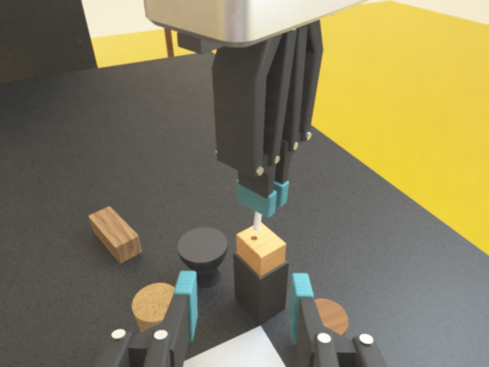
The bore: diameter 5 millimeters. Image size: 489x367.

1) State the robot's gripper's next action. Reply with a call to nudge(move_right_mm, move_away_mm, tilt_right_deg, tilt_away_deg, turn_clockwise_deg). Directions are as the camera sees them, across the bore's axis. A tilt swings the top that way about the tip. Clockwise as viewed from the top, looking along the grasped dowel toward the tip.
nudge(-1.7, -0.1, -5, -6, 0)

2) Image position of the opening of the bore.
(254, 238)

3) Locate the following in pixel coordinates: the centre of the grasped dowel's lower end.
(256, 229)

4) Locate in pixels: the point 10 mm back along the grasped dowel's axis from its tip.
(257, 217)

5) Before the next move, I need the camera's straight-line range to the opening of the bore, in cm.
27.3 cm

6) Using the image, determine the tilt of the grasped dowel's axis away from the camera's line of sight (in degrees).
54.1°

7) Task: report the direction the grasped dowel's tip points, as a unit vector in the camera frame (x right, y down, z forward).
[-0.08, 0.86, 0.50]

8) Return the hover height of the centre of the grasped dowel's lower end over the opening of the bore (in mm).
8.5 mm

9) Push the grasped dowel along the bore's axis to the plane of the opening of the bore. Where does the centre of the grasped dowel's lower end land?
(256, 238)
